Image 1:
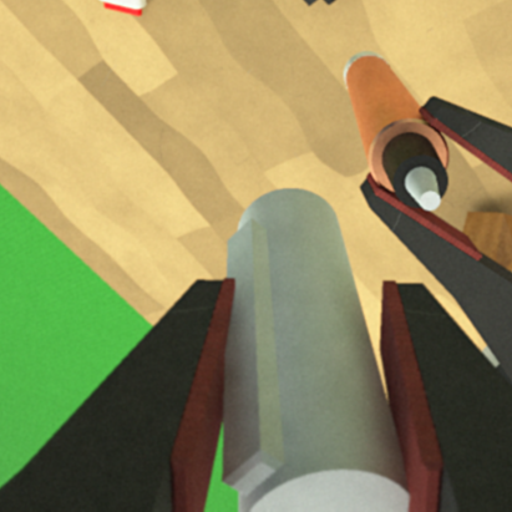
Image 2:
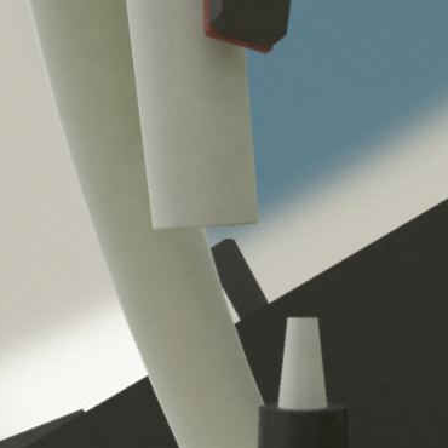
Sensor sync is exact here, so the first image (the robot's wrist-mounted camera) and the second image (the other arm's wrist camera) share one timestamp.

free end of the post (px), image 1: [430, 200]
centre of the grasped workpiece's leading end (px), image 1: [288, 231]
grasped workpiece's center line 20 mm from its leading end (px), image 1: [301, 326]
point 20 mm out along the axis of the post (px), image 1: [456, 253]
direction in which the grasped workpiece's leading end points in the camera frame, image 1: [-0.11, -0.40, 0.91]
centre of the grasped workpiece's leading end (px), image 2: [206, 227]
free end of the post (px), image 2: [302, 318]
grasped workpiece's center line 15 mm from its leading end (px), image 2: [195, 109]
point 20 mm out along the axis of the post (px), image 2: [302, 131]
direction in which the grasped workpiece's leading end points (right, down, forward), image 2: [0.07, 0.97, 0.22]
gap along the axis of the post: 13 mm
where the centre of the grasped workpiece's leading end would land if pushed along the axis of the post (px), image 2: [207, 321]
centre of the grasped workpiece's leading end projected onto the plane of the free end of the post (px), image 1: [291, 200]

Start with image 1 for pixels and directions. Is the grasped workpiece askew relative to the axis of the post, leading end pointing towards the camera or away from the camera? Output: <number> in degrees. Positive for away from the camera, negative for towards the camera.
-10.5

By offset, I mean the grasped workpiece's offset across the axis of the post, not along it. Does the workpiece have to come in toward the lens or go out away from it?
out

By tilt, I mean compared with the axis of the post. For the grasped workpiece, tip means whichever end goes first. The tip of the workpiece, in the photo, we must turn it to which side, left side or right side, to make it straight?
right

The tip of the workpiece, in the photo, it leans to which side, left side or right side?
left

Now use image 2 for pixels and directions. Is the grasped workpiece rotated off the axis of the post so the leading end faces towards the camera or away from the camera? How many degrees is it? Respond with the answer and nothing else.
10.3° away

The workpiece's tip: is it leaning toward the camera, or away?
away

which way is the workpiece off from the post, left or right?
left

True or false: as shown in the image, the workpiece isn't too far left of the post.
False
